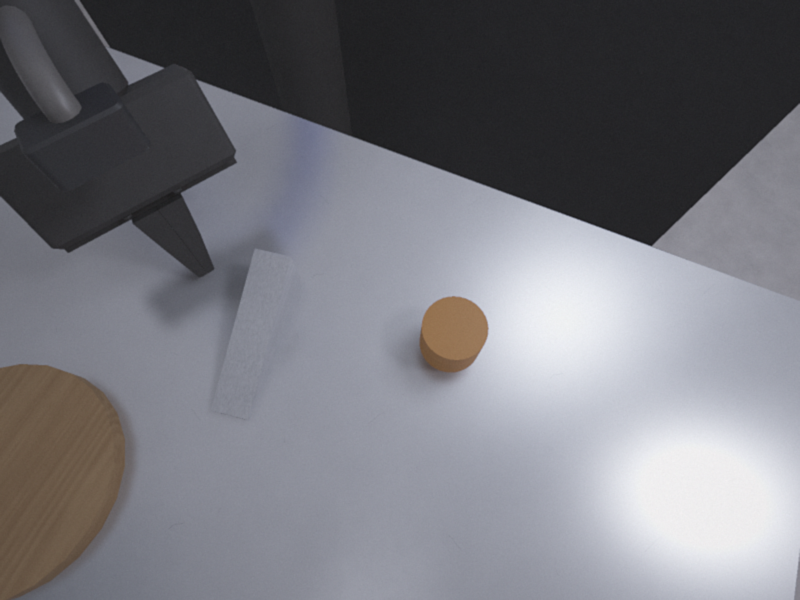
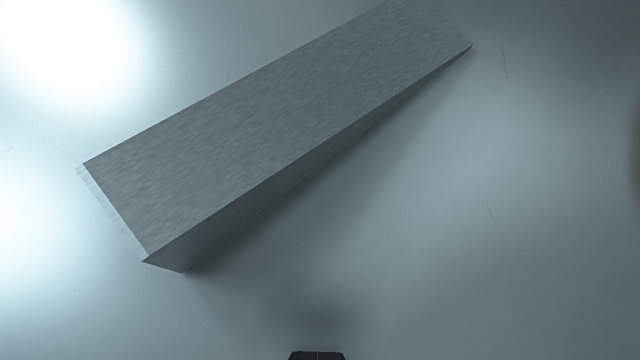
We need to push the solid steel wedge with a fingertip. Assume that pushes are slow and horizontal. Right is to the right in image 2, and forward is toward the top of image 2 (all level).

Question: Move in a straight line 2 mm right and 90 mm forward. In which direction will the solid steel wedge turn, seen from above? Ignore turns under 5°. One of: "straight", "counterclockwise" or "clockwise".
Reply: counterclockwise
